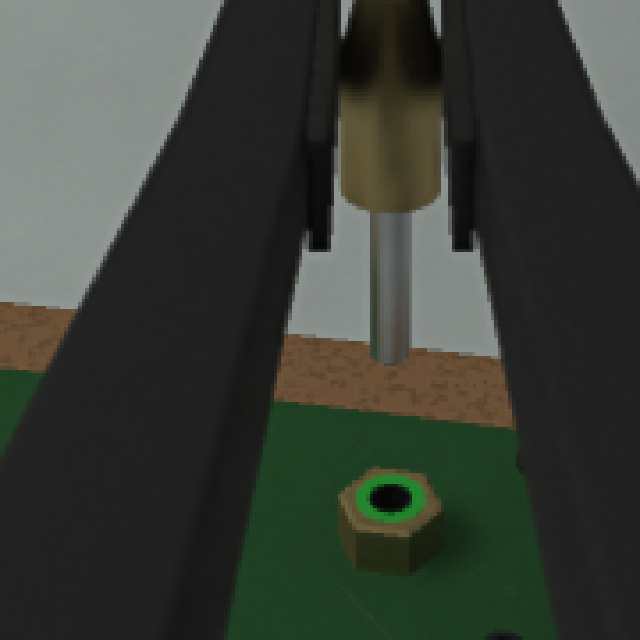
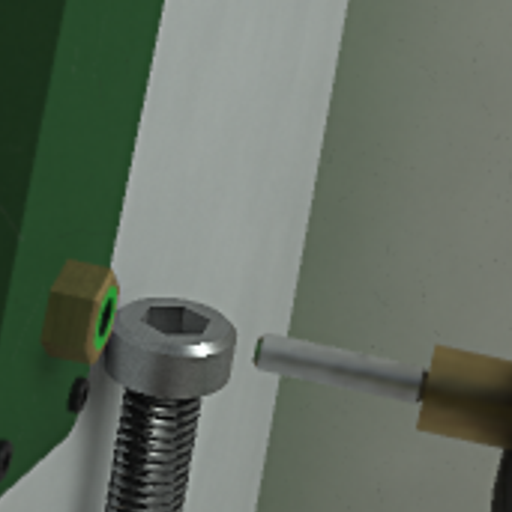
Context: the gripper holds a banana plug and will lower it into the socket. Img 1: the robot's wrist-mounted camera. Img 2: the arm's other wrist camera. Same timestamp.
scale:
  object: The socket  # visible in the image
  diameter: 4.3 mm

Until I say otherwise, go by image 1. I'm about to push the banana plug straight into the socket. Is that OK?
Yes. It's lined up and straight, so guide it straight in.
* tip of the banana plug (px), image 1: (390, 357)
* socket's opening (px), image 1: (390, 498)
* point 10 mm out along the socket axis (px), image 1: (390, 410)
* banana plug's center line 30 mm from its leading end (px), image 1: (391, 68)
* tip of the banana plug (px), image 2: (256, 350)
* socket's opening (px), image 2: (105, 317)
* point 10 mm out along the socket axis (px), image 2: (200, 338)
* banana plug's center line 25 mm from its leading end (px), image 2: (490, 400)
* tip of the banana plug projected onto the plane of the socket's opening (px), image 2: (105, 317)
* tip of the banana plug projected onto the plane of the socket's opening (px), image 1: (390, 498)
